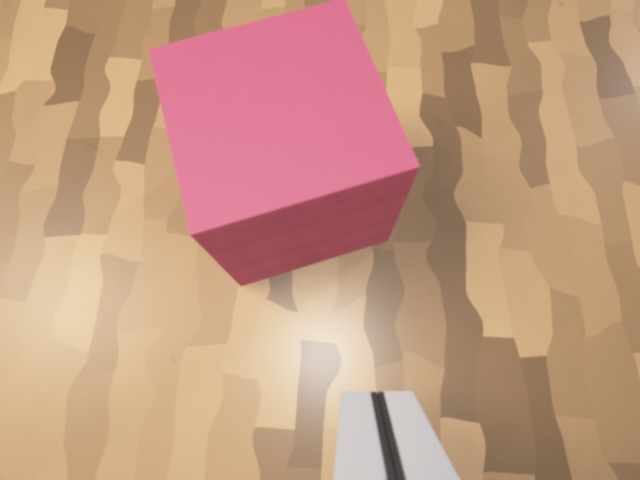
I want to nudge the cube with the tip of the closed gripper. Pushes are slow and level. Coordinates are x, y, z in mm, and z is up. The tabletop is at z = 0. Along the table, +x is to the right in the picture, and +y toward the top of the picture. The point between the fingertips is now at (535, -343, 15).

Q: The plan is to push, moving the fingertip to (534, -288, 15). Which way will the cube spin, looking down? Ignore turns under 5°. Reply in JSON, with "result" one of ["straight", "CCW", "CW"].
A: {"result": "CCW"}

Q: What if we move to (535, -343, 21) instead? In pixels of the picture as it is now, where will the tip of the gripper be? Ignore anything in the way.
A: (379, 442)
